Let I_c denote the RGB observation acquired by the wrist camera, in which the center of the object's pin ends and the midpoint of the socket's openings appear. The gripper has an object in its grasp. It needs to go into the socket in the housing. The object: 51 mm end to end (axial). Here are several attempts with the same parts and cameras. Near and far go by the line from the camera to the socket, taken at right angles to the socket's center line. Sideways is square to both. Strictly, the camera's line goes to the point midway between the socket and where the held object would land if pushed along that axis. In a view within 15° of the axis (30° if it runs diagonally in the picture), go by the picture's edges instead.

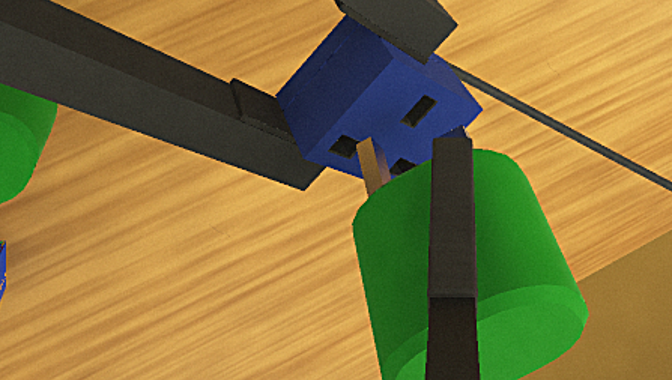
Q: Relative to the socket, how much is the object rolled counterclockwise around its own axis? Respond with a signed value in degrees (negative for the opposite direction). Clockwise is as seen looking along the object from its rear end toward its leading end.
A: -15.4
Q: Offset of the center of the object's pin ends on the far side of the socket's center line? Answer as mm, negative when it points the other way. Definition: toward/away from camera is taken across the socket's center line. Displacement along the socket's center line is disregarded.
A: -1.0
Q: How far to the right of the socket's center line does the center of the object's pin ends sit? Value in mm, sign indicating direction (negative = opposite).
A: +2.9
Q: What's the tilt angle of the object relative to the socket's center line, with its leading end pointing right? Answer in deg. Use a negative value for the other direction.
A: +11.7

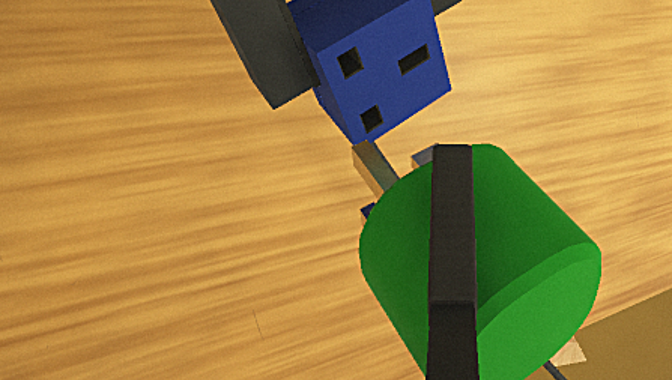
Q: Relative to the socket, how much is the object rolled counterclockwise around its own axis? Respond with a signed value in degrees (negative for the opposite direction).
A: -10.7
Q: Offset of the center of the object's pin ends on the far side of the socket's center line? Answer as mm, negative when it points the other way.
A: +2.8
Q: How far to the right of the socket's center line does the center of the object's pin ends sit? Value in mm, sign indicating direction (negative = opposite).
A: -15.0
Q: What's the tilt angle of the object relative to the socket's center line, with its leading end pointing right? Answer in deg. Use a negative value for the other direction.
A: +2.1
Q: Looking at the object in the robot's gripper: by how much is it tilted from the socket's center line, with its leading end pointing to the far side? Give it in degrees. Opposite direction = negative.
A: -0.3

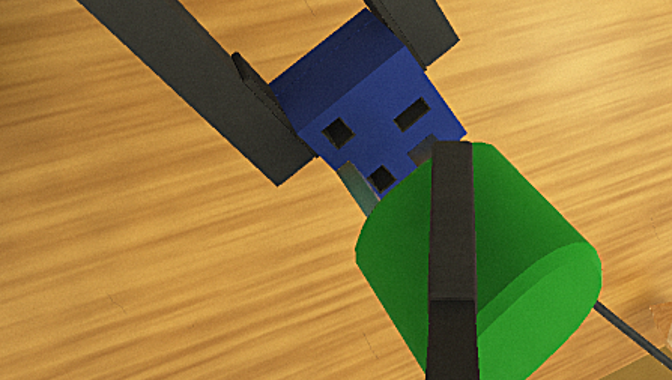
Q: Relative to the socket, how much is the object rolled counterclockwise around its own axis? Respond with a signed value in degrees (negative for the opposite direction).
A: -1.6
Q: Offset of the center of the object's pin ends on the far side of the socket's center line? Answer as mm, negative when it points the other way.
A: +0.2
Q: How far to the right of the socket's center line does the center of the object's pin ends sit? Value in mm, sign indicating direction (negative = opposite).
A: -3.4
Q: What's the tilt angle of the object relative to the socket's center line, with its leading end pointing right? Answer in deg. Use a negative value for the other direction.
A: -1.0
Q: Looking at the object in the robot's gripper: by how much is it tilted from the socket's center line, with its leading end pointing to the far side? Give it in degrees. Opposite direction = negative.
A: -7.9

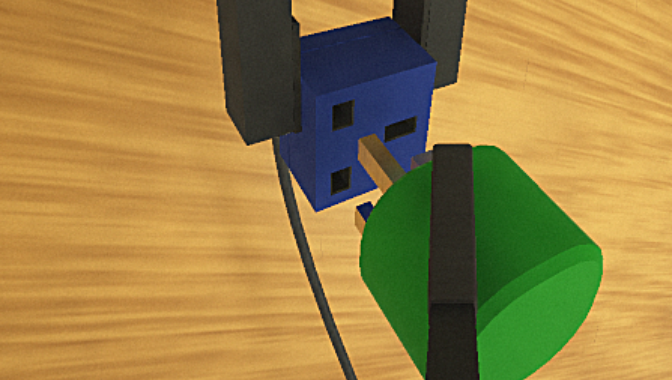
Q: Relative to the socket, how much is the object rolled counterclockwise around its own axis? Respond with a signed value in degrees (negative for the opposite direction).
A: 0.0
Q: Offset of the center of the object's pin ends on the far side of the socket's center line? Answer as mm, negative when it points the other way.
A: 0.0
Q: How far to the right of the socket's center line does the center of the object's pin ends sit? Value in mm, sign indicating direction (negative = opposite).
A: -0.1
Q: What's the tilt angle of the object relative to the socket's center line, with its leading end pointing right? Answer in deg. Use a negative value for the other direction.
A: 0.0
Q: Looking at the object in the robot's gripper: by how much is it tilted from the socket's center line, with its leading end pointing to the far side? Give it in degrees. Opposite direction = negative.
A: 0.0

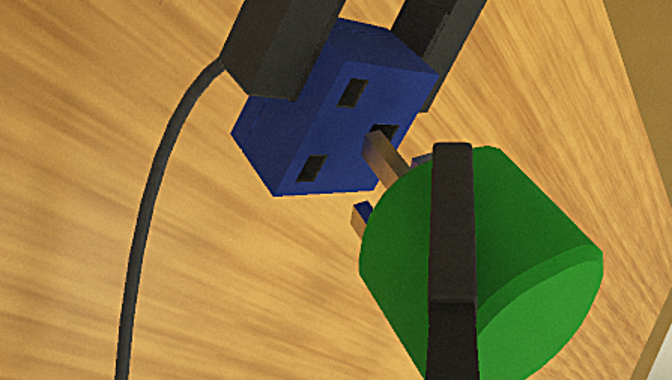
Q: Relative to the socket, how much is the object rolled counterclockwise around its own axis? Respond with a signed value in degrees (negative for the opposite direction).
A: +22.5
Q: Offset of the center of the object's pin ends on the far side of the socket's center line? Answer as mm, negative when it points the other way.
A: +5.7
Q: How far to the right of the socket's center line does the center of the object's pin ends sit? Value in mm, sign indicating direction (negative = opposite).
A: +1.2
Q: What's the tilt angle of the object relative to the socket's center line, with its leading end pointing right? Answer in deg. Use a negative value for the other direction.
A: +2.9
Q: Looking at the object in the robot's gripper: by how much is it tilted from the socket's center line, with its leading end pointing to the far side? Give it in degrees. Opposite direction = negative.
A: +4.7

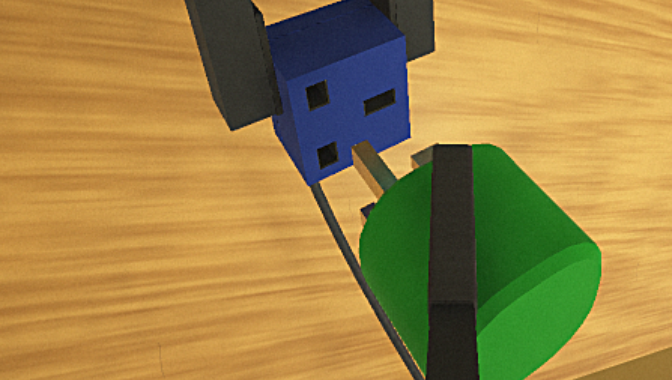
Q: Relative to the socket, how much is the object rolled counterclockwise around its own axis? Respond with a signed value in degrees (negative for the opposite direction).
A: 0.0
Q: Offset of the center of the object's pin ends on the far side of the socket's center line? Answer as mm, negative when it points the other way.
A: 0.0
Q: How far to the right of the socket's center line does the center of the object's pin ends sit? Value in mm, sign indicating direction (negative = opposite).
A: 0.0
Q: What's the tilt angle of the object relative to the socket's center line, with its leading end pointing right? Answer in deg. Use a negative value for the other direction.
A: 0.0
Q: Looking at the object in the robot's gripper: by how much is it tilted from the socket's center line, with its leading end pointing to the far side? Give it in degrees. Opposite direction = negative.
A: 0.0

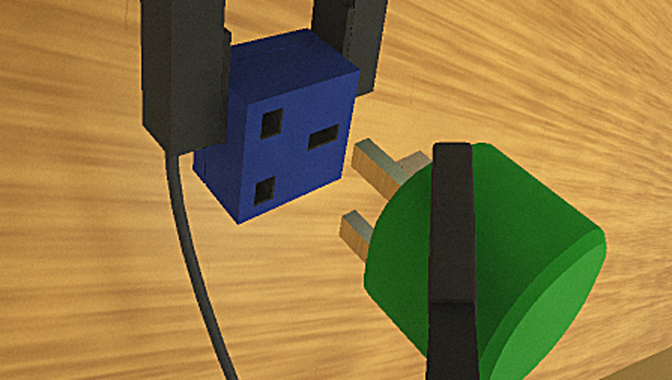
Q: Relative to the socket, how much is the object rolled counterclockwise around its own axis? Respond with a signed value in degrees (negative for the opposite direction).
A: +0.9
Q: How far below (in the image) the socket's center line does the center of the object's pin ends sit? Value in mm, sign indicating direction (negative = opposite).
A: -9.4
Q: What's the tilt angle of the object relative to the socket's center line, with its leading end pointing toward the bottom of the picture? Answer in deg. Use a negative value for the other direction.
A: 0.0
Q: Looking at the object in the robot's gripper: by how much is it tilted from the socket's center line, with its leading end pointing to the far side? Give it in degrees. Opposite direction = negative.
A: 0.0

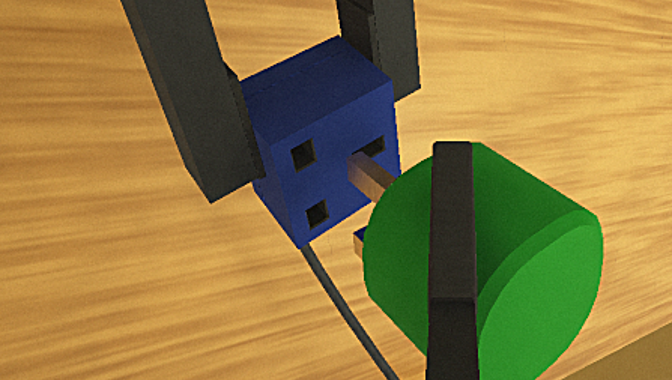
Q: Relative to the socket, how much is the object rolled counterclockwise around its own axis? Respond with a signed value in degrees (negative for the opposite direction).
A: -8.9
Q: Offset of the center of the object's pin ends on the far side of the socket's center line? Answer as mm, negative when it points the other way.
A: +4.7
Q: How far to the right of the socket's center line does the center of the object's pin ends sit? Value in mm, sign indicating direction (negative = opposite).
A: +4.6
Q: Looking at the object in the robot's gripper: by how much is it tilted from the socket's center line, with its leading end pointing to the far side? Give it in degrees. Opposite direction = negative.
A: +7.9
